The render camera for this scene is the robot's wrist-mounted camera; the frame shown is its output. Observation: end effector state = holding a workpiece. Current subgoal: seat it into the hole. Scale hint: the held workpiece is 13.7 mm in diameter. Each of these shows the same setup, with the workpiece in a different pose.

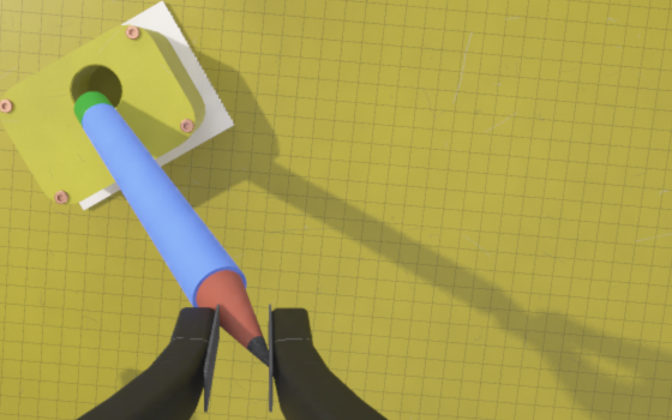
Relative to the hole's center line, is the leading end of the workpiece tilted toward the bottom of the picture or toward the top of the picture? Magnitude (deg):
up, 22°

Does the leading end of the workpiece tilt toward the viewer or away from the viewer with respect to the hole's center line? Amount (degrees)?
away, 24°

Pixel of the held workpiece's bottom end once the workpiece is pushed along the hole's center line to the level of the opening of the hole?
(97, 105)

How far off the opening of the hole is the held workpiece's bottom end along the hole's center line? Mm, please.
Hard to tell when looking along the axis: about 0 to 14 mm. A side view would settle it.

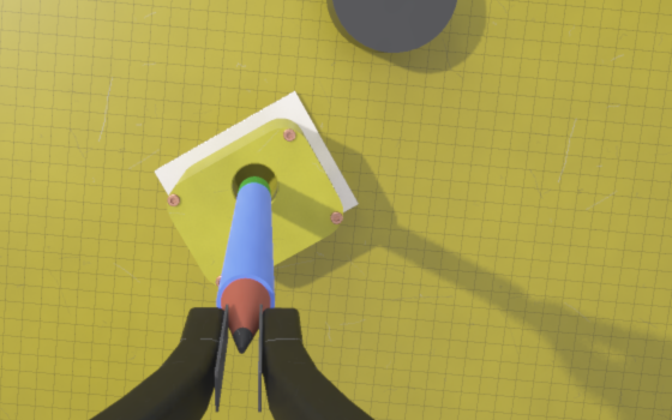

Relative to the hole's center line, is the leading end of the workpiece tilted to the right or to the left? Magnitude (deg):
0°

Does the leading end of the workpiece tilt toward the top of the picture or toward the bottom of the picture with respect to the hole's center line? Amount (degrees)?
0°

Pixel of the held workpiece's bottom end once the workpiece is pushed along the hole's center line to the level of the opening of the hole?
(255, 186)

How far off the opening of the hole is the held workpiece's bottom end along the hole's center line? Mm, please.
Hard to tell when looking along the axis: about 0 to 18 mm. A side view would settle it.

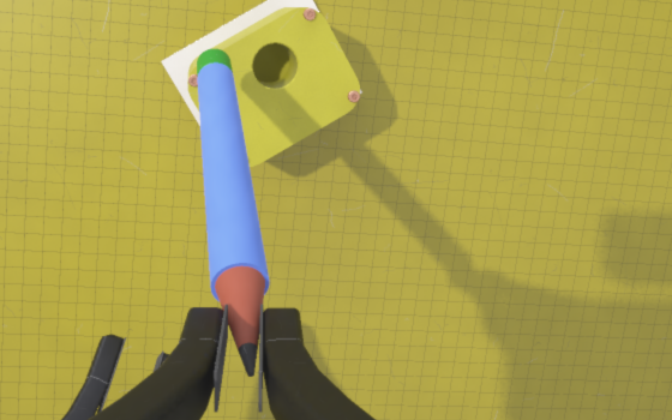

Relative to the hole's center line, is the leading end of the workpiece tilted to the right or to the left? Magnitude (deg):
left, 1°

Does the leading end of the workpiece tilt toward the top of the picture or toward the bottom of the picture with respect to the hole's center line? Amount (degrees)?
up, 20°

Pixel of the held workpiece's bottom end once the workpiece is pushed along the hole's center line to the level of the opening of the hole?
(211, 57)

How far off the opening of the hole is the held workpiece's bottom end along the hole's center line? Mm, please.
Hard to tell when looking along the axis: about 5 to 36 mm. A side view would settle it.

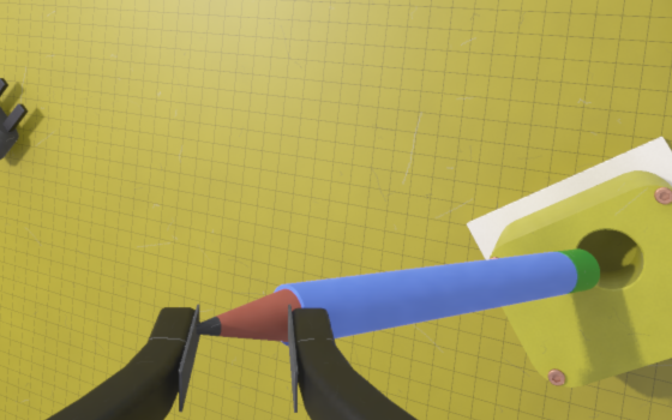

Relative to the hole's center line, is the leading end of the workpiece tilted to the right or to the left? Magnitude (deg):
right, 30°

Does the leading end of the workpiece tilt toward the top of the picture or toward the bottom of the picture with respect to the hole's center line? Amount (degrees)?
down, 4°

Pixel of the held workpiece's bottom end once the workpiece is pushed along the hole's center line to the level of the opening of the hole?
(581, 265)

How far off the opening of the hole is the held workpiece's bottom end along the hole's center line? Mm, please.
Hard to tell when looking along the axis: about 0 to 10 mm. A side view would settle it.
